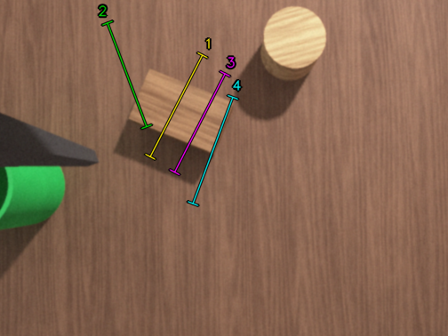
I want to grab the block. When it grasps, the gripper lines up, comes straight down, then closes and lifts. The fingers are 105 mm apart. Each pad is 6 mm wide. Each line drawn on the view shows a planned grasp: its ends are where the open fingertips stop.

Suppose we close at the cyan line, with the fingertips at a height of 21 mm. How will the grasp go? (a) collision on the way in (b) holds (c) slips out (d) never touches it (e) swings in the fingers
c
